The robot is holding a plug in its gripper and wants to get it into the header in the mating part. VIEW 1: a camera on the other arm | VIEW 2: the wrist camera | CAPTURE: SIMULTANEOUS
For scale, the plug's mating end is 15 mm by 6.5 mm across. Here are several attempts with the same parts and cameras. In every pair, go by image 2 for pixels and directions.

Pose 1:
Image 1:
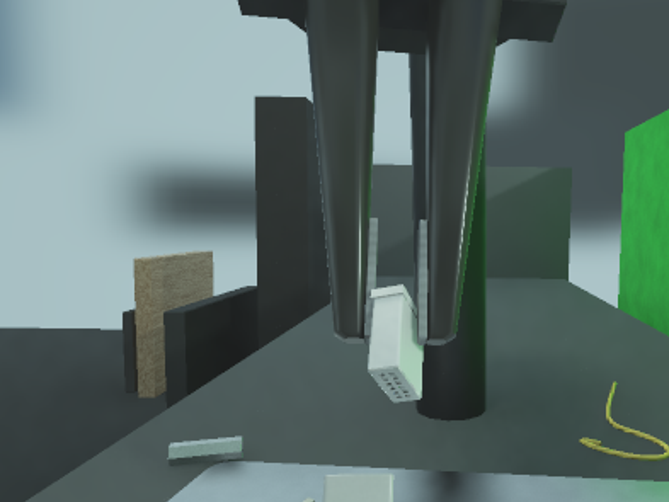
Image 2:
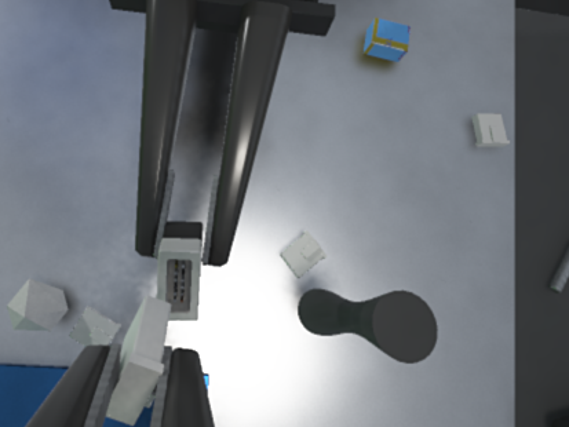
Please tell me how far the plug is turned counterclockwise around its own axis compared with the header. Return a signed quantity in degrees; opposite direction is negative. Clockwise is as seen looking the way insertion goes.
-22
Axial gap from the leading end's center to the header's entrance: 17.1 mm

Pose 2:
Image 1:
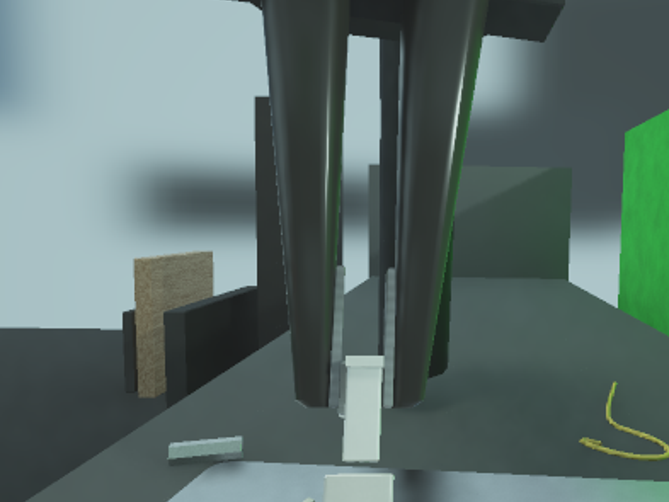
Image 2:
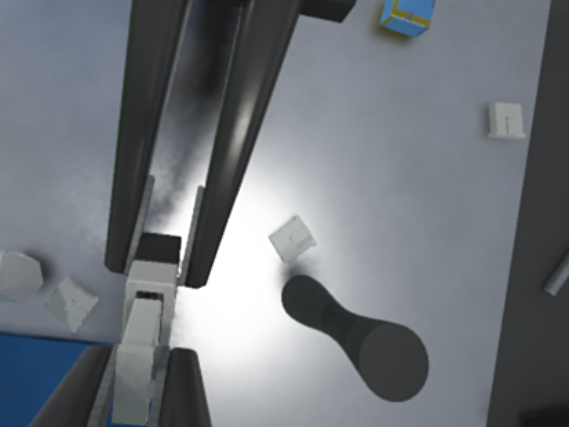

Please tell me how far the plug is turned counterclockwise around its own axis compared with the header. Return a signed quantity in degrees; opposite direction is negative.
+1

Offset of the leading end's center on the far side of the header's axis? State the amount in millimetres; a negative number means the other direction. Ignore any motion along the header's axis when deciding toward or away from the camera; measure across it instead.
0.0
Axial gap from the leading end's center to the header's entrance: 2.7 mm

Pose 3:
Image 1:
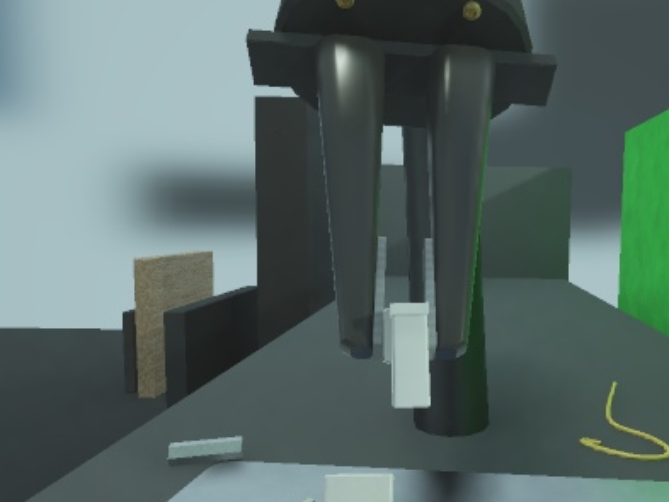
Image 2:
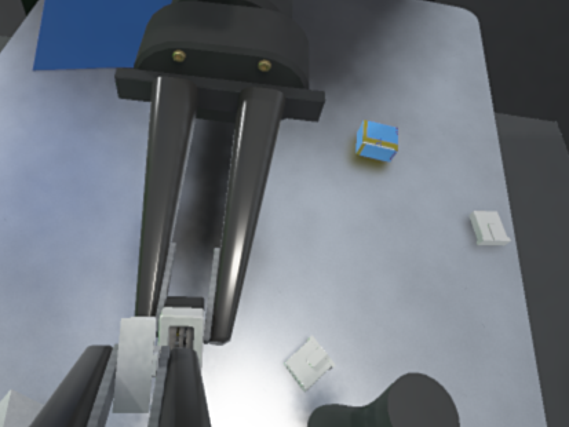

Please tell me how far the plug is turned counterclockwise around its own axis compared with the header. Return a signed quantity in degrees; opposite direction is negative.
0

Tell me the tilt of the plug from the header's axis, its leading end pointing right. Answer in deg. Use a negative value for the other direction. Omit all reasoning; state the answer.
-1

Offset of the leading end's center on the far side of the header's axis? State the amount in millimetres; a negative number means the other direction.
-2.9
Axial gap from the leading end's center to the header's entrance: 12.2 mm

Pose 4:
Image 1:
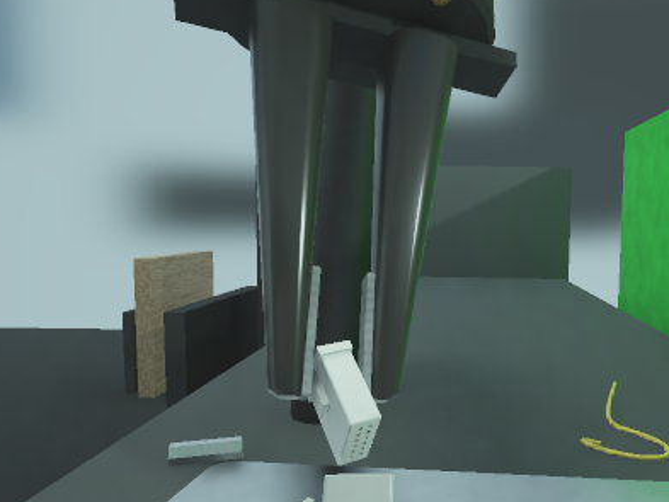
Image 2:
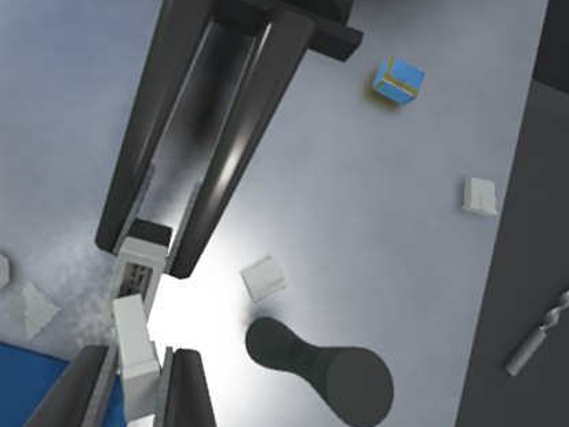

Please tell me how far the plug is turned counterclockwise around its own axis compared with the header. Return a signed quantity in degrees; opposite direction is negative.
+16

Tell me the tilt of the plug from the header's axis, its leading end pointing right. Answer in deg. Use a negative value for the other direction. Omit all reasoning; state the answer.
-25

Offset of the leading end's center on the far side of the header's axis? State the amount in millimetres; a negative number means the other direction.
+2.1
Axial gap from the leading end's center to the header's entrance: 6.4 mm

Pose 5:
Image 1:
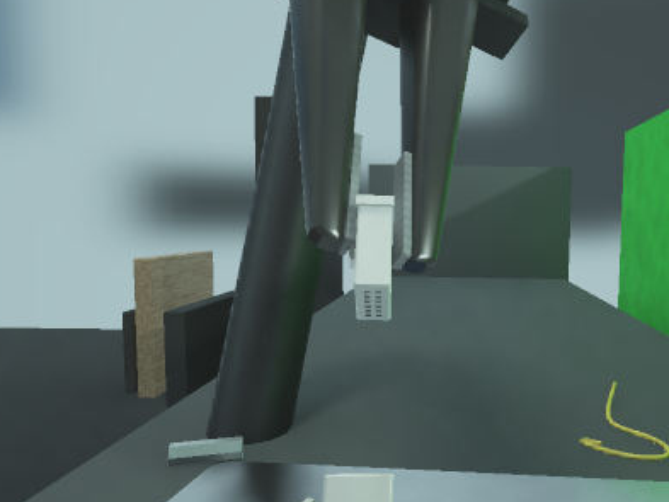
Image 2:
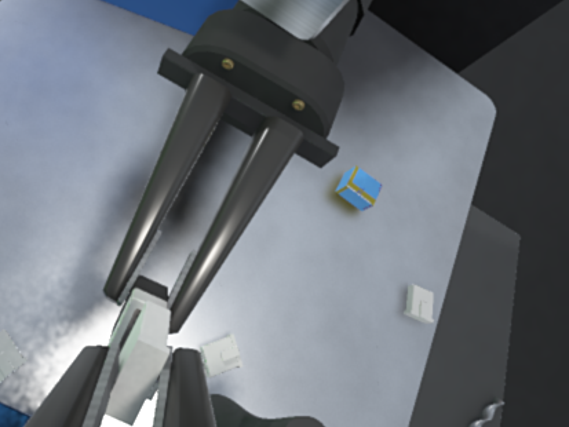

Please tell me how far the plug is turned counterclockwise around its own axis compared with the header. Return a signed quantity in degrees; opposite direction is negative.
-1

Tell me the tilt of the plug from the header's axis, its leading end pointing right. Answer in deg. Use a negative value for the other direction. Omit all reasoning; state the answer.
+1

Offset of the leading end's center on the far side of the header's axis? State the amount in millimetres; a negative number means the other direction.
-13.7
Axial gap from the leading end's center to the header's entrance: 29.4 mm
